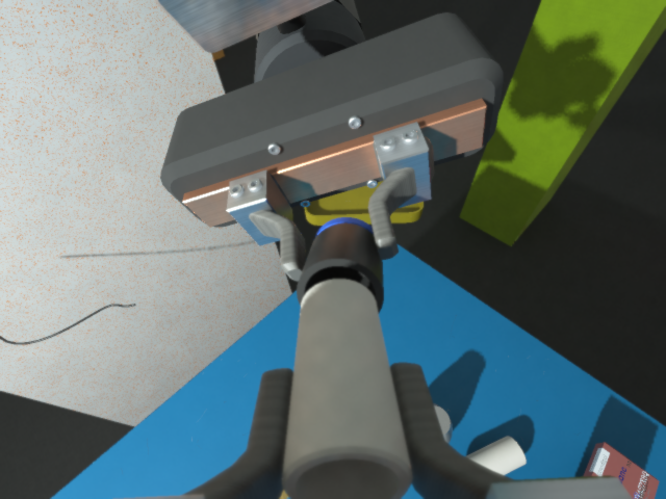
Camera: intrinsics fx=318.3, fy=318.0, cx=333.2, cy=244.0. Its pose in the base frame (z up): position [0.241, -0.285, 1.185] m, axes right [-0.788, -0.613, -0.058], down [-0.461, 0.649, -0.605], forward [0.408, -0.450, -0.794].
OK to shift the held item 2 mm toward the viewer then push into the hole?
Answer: Not yet. That move goes the wrong way. Swing the held item's tail end 8° to the left, pivoting on its tip. Shift the held item 2 mm away from the viewer. Then slide it straight in.

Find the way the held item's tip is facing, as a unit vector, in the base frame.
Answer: [0.60, -0.70, -0.40]

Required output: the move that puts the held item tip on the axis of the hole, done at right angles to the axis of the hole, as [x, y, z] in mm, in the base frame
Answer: [0.1, 1.0, -1.7]
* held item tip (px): (338, 310)
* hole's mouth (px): (339, 296)
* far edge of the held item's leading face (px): (334, 337)
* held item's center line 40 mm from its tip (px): (345, 454)
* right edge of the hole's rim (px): (375, 302)
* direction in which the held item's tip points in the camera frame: [-0.02, -0.49, 0.87]
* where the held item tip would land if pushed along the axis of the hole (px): (341, 291)
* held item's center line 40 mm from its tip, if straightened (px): (316, 450)
